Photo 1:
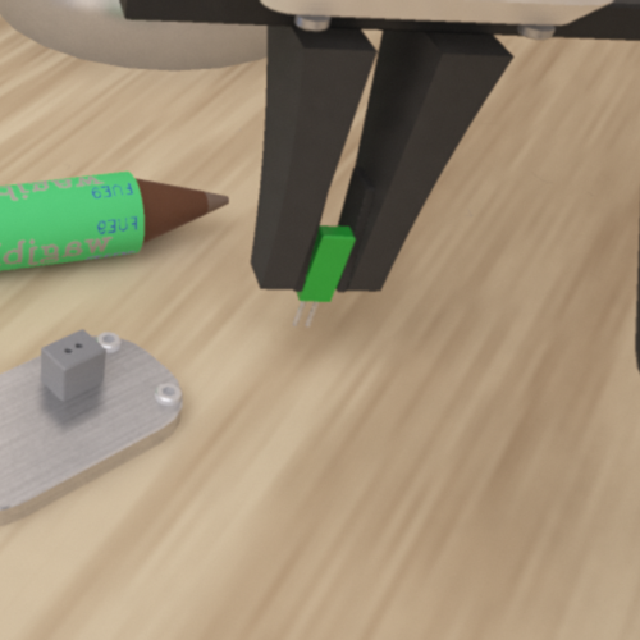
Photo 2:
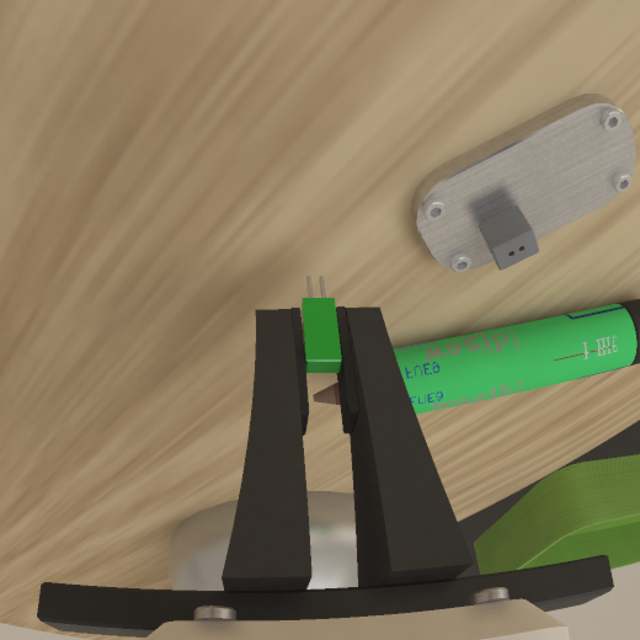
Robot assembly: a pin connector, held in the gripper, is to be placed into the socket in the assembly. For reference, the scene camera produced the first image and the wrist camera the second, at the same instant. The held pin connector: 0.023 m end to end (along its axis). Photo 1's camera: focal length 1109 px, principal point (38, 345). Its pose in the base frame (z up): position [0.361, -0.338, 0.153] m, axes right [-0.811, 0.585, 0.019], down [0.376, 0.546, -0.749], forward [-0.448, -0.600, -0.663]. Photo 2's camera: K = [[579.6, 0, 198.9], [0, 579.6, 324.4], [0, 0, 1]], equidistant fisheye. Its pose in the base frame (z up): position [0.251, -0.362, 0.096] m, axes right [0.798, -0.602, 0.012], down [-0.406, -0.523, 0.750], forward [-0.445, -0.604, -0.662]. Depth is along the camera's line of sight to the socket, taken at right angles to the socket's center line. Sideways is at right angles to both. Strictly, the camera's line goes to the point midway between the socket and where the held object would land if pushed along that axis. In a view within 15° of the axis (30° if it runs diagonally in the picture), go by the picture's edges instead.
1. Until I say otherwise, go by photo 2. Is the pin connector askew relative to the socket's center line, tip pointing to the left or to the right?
Right
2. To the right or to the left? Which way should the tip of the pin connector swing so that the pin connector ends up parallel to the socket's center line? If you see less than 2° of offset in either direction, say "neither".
Left
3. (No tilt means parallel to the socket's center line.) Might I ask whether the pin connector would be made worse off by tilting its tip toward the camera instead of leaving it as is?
No
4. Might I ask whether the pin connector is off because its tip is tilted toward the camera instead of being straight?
No
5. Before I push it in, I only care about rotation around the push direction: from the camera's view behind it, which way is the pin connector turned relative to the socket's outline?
Clockwise
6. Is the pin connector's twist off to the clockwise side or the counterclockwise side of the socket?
clockwise
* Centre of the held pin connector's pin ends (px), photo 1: (301, 325)
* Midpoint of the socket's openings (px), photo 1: (73, 347)
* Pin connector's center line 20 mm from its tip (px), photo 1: (331, 244)
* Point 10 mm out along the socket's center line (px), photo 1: (76, 307)
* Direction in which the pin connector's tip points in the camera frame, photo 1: [-0.11, 0.72, 0.69]
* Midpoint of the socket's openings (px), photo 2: (516, 251)
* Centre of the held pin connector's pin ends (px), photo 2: (315, 277)
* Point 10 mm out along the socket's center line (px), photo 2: (534, 285)
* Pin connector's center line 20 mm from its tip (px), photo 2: (322, 354)
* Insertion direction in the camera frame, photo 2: [-0.01, -0.75, 0.66]
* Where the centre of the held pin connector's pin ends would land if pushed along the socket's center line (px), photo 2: (314, 272)
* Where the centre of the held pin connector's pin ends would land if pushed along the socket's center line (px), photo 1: (300, 330)
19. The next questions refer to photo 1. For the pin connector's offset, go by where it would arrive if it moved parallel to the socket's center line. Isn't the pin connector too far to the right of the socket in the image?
Yes
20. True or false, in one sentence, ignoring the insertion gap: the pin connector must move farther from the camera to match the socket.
False, it must not move farther from the camera.
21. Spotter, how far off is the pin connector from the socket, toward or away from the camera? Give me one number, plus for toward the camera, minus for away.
-14.4 mm
